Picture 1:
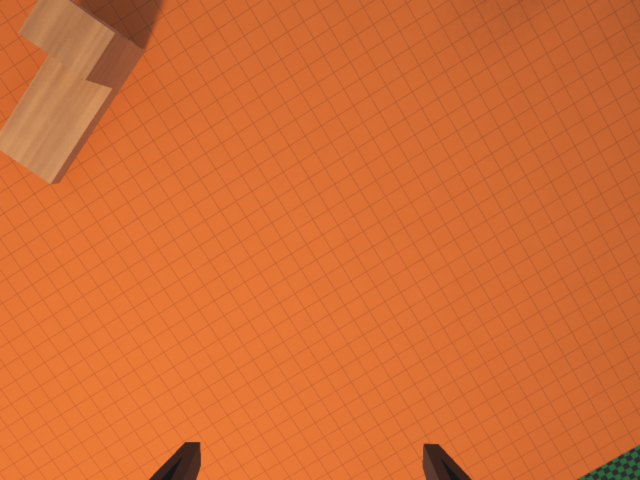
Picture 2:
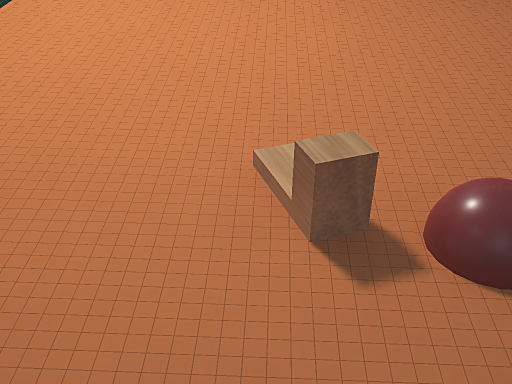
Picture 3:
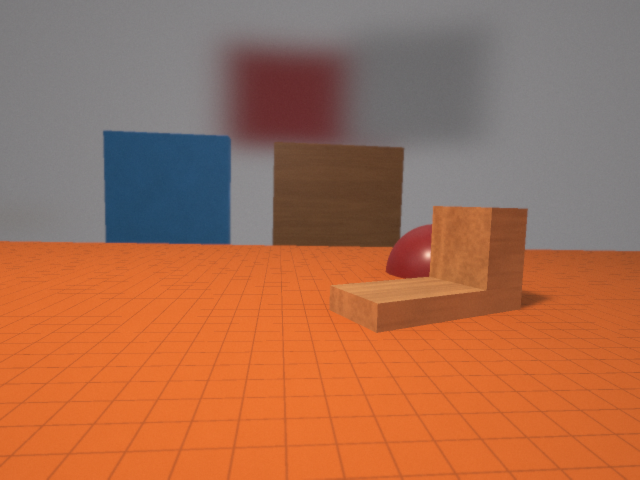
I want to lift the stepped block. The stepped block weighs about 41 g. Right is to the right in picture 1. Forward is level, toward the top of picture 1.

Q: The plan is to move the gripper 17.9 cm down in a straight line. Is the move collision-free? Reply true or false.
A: true
